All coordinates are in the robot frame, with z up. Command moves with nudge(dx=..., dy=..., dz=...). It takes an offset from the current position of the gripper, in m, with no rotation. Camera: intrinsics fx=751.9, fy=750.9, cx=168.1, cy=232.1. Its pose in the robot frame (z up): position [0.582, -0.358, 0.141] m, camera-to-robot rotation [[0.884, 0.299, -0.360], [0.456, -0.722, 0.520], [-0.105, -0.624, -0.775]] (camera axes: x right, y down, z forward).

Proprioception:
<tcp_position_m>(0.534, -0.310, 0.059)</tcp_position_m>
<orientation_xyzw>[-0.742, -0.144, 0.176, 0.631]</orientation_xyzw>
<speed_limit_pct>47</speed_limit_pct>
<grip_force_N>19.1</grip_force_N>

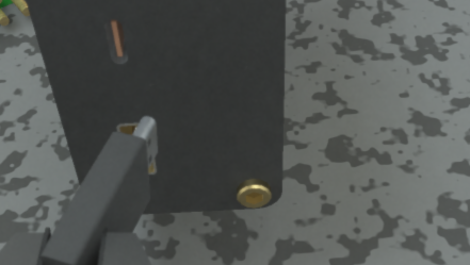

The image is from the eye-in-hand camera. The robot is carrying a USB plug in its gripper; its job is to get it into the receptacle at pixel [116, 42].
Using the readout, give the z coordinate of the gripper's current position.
0.059
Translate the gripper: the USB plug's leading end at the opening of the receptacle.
nudge(dx=-0.009, dy=0.008, dz=0.010)
